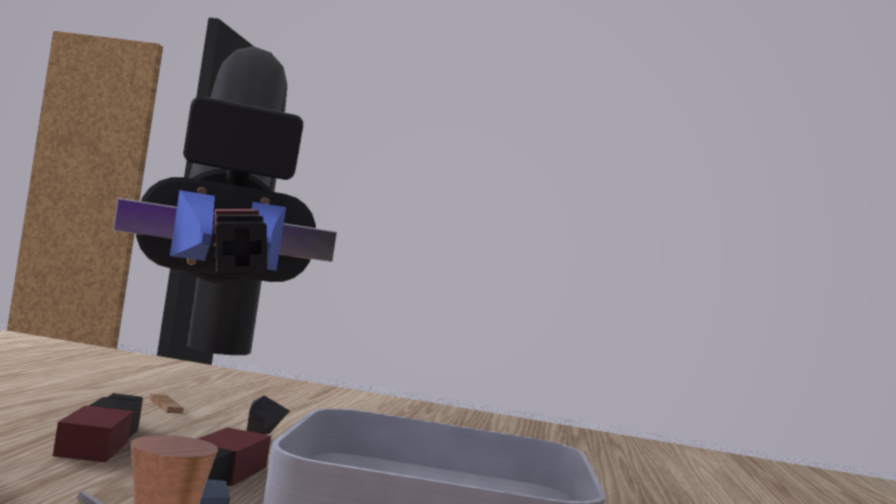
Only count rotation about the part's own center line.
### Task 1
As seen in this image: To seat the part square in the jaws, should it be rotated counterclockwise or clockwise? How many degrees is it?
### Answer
9.3° clockwise

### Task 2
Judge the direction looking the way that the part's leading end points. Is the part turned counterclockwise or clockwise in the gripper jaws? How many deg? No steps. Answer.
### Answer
9.3° clockwise

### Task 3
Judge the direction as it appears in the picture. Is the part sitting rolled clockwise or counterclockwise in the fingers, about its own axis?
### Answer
counterclockwise

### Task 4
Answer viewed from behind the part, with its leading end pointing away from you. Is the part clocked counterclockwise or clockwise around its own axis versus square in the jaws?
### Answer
clockwise
